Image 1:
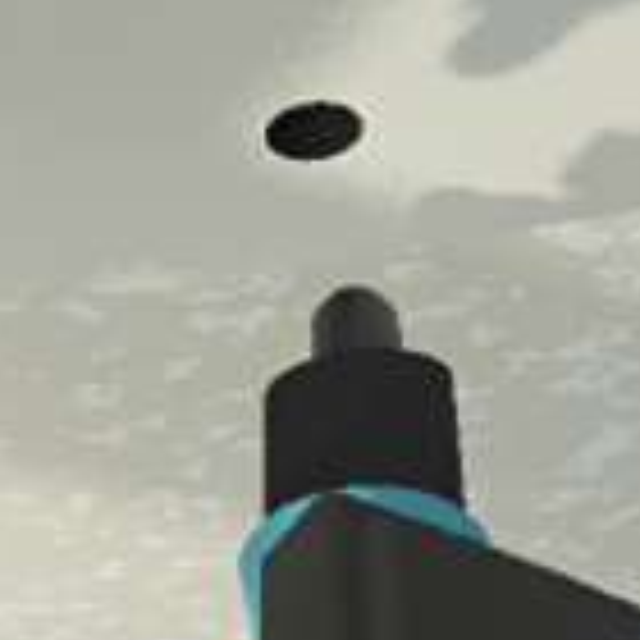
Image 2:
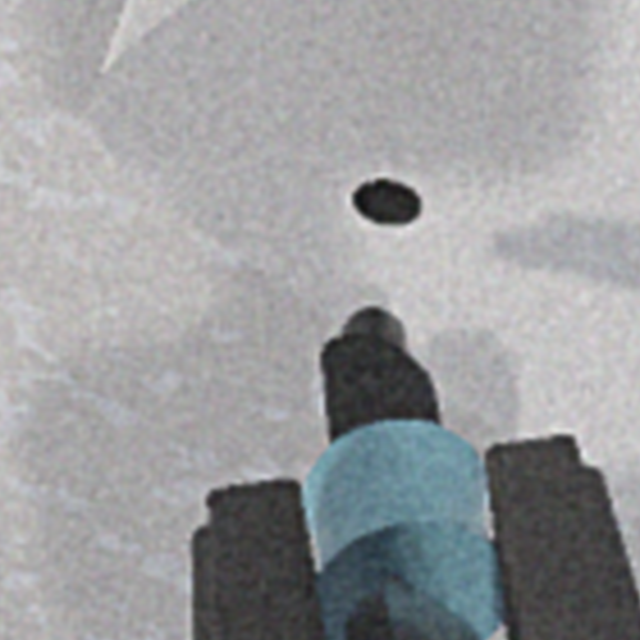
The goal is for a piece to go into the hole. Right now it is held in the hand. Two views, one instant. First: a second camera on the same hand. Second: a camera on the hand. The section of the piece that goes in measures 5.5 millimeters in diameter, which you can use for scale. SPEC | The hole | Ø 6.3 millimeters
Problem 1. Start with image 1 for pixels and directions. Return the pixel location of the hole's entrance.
(314, 132)
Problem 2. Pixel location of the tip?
(354, 311)
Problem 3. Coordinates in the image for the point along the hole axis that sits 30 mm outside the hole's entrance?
(362, 588)
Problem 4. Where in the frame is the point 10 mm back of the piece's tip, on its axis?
(359, 432)
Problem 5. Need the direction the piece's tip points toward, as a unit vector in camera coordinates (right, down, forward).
[0.00, -0.81, 0.58]
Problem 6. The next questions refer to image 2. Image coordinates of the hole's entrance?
(387, 203)
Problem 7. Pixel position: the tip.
(371, 326)
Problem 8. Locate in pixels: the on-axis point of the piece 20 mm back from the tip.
(396, 494)
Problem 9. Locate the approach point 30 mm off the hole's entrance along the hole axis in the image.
(335, 504)
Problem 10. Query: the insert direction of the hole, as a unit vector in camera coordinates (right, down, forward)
[0.14, -0.67, 0.73]
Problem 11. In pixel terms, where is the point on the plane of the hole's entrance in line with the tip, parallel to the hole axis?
(389, 215)
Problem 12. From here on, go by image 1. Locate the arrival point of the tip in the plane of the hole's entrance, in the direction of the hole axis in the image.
(335, 137)
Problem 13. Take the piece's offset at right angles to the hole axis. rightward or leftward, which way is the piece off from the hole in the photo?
rightward
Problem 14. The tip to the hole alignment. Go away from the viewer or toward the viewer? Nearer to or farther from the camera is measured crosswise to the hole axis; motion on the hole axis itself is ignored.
toward
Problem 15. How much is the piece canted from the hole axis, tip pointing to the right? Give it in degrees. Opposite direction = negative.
2.8
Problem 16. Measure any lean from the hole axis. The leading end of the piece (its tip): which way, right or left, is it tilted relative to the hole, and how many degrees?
Right, 2.8°
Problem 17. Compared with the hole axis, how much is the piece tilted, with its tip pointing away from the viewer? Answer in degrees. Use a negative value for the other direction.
20.2
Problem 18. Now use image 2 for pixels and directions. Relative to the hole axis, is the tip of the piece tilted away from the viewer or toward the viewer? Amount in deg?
away, 17.3°
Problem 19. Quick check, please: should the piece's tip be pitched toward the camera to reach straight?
Yes
